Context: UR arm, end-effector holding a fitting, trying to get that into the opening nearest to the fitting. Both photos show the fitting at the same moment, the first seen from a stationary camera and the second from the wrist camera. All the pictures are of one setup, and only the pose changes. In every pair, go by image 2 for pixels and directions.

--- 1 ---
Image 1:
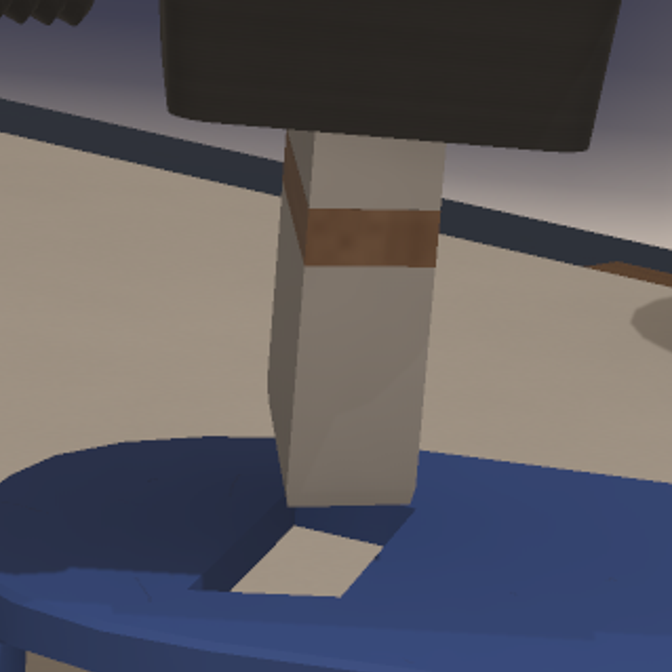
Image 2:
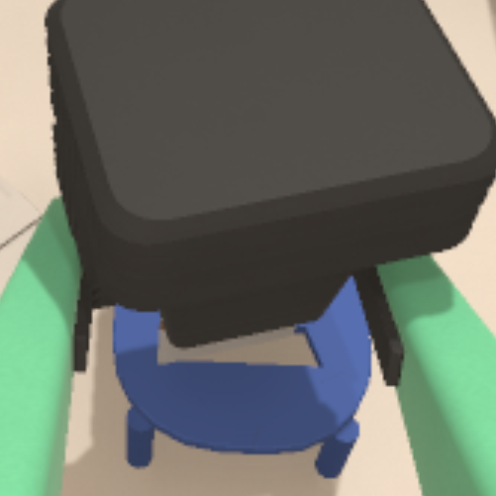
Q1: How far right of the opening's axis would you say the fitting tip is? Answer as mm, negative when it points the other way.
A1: -6
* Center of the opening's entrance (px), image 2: [250, 343]
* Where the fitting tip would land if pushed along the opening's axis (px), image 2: [217, 343]
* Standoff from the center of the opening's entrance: 4 mm

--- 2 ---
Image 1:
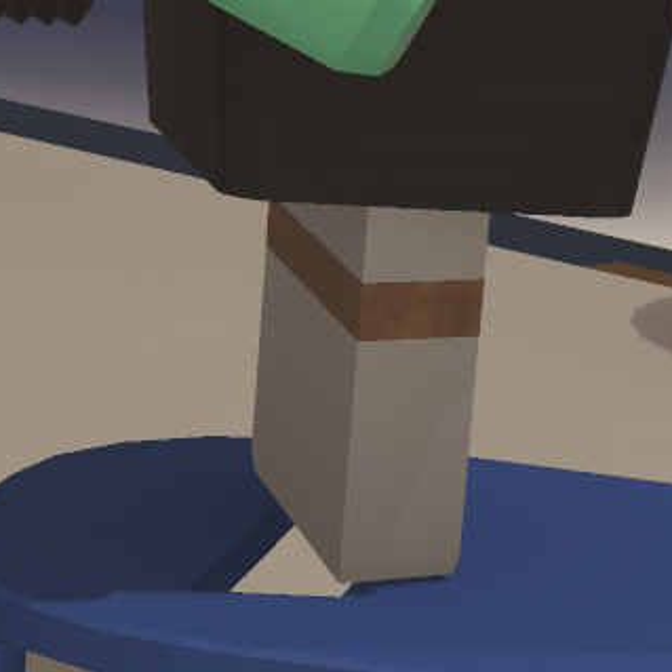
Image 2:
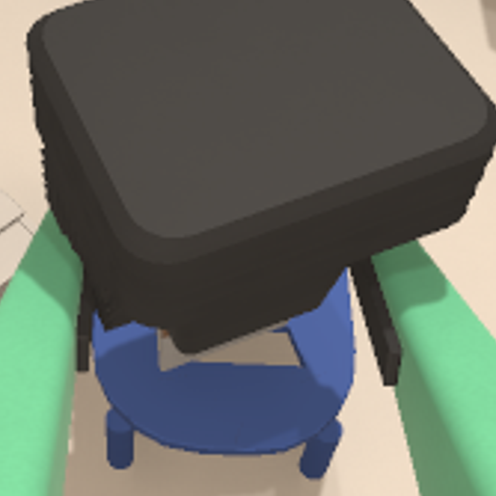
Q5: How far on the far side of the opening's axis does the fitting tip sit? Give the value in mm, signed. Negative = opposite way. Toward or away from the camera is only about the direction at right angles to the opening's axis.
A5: 1
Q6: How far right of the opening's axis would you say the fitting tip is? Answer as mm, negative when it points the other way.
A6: -3
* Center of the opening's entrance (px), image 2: [231, 343]
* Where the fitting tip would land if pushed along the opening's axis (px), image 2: [215, 333]
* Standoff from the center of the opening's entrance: 0 mm
